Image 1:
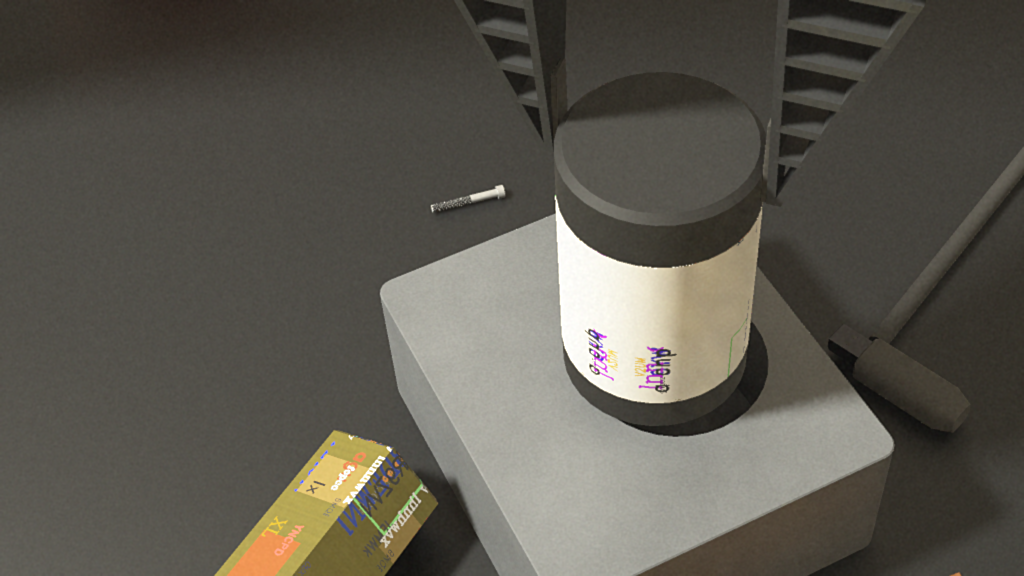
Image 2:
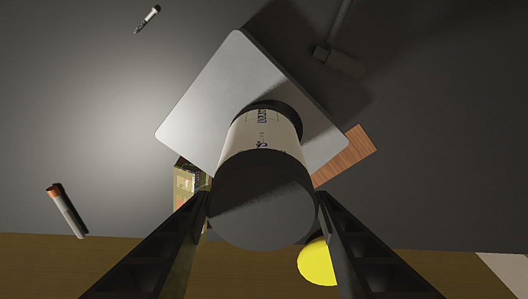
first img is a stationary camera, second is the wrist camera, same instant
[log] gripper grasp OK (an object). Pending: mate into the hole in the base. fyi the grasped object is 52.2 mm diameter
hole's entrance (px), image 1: (674, 359)
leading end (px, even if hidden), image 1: (654, 354)
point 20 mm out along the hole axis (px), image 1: (676, 316)
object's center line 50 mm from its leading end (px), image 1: (657, 239)
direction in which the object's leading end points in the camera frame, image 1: [0.05, 0.63, 0.77]
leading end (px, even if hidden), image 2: (262, 135)
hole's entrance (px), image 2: (269, 132)
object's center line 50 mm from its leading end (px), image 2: (262, 171)
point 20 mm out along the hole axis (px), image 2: (270, 144)
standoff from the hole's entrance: 2.0 mm
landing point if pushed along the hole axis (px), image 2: (262, 134)
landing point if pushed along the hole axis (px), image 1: (654, 358)
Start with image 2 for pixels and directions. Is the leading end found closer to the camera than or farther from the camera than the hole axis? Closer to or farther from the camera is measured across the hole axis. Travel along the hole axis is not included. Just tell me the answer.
farther
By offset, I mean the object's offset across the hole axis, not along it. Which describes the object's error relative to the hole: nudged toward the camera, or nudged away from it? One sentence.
It's nudged away from the camera.
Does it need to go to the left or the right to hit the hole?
right
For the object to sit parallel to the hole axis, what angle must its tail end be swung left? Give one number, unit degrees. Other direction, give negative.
0
